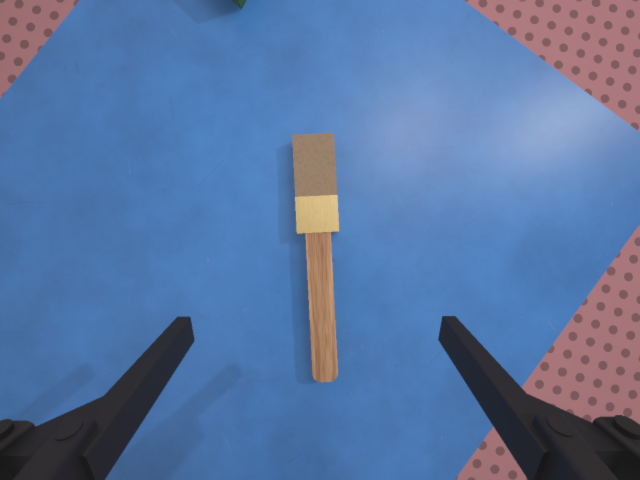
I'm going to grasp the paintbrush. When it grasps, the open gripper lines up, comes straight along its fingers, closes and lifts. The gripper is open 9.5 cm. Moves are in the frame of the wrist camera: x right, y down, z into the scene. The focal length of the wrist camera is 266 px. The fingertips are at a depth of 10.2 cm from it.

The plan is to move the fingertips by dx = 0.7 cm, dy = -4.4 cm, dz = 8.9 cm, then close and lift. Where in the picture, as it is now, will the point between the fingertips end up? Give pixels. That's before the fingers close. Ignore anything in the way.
(327, 225)

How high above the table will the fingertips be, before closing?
1.0 cm

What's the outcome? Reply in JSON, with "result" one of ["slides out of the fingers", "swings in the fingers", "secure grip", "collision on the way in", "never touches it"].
{"result": "secure grip"}

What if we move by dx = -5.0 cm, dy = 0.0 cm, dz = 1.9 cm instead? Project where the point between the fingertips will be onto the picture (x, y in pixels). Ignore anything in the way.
(206, 314)

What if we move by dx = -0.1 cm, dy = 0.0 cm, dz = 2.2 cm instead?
(315, 312)

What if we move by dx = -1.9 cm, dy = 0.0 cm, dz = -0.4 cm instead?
(266, 331)

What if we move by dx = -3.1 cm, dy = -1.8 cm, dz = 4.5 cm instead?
(262, 269)

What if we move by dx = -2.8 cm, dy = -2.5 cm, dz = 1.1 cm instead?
(252, 261)

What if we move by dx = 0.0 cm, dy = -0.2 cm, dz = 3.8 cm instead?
(317, 300)
